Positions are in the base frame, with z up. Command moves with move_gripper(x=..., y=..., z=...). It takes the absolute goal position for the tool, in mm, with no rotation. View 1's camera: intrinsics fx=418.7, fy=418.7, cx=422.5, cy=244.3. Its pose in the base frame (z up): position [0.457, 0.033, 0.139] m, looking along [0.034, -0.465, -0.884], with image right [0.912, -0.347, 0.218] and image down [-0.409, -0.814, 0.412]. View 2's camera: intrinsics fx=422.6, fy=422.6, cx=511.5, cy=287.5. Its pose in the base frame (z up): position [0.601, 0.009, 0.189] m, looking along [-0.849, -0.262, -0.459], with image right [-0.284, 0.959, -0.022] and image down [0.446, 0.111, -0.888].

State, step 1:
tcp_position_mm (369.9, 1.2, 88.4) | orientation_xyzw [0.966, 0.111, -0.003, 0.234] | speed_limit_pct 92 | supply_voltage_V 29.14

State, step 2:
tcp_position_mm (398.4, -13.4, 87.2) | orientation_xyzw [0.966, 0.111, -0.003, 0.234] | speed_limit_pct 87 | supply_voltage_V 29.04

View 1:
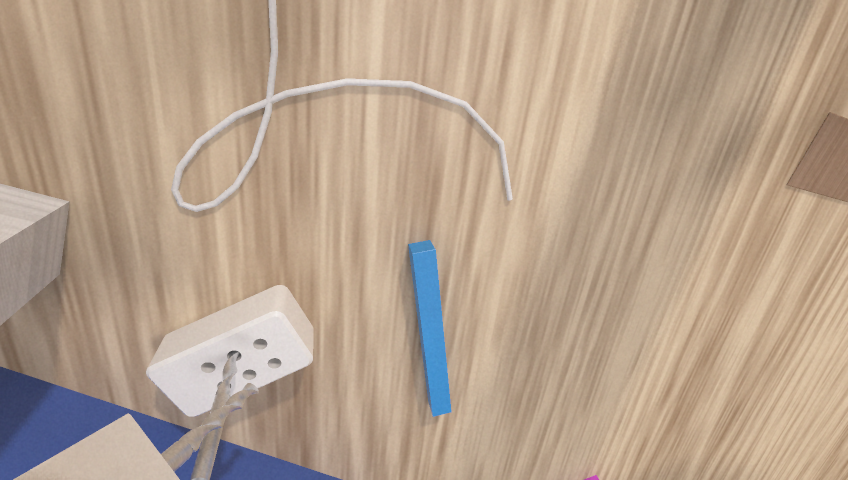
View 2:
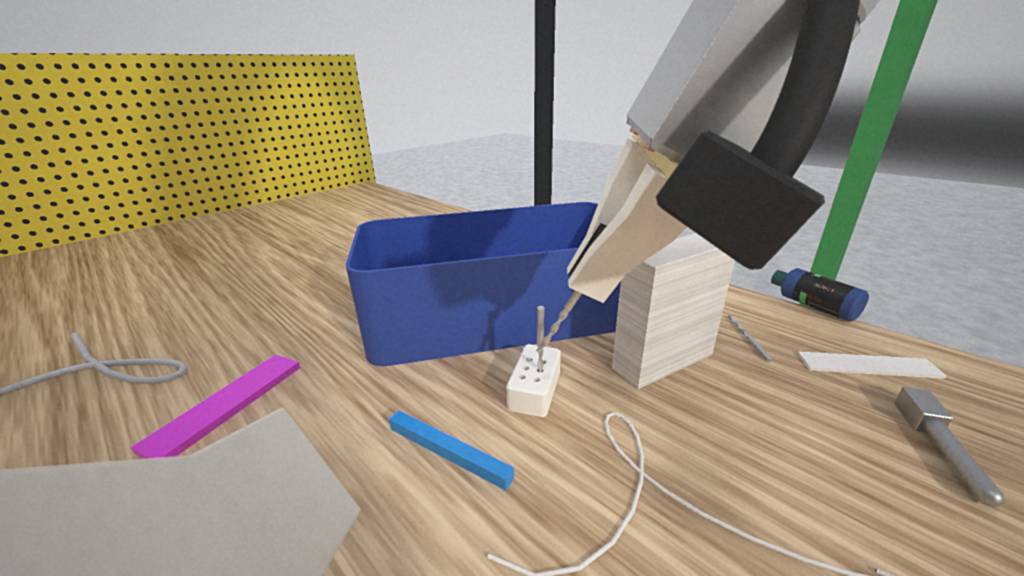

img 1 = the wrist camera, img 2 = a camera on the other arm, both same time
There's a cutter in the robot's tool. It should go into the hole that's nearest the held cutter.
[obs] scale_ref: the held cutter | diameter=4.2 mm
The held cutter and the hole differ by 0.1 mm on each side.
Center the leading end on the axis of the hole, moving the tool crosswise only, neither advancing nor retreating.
move_gripper(x=396.6, y=-15.0, z=87.2)

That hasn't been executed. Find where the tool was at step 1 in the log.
(369.9, 1.2, 88.4)

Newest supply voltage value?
29.04 V
